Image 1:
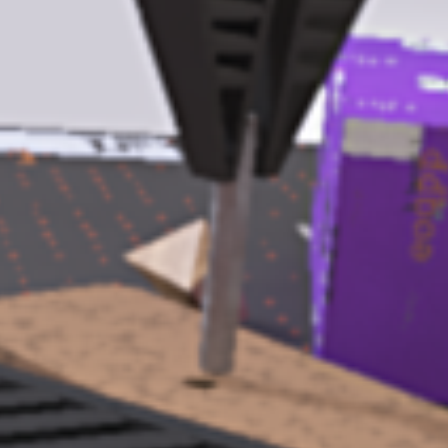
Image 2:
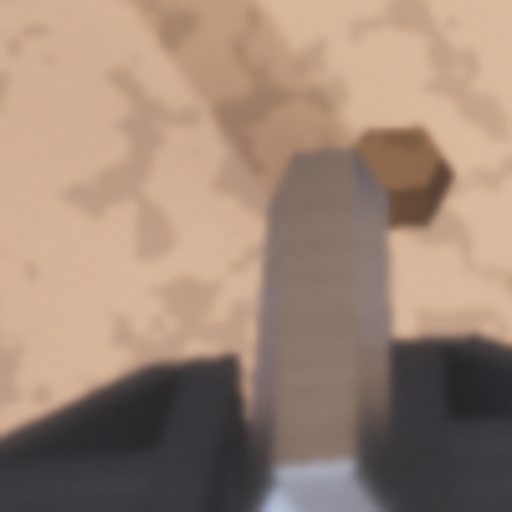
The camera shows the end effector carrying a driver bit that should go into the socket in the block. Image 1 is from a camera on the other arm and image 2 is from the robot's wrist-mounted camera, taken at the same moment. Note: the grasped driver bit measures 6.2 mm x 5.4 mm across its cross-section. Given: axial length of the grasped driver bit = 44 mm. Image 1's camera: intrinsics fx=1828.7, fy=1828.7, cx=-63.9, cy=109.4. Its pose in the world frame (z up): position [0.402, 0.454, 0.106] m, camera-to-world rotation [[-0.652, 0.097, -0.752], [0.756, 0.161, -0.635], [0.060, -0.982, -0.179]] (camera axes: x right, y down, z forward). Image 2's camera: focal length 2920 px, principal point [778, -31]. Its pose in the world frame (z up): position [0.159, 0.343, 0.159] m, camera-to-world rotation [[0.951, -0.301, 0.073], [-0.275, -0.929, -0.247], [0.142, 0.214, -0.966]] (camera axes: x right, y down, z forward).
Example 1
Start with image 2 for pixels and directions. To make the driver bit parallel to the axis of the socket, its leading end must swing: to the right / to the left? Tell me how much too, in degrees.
0°
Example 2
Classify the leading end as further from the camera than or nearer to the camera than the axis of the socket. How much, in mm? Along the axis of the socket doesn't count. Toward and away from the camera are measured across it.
0.4 mm further
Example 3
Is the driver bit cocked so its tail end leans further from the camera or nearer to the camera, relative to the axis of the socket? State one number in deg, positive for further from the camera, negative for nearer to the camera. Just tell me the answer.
0
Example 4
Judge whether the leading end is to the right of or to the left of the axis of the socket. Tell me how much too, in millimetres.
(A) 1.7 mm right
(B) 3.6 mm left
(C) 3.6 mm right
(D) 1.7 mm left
B
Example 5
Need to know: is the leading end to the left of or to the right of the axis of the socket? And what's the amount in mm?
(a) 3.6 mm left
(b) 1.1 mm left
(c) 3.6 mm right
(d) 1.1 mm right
a
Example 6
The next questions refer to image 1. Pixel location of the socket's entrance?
[199, 383]
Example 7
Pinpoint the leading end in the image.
[215, 371]
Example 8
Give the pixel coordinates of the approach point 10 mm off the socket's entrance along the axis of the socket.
[205, 326]
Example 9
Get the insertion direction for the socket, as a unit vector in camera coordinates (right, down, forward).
[-0.06, 0.98, 0.18]
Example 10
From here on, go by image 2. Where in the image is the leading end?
[327, 196]
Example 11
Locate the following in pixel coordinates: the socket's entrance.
[396, 178]
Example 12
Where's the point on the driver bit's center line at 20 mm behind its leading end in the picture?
[324, 323]
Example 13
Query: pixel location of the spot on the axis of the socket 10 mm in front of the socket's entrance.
[399, 235]
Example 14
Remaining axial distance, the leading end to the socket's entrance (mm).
1.6 mm
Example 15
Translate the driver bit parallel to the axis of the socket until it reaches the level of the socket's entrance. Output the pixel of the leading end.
[328, 188]
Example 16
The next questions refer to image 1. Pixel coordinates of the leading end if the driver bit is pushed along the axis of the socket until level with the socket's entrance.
[214, 380]
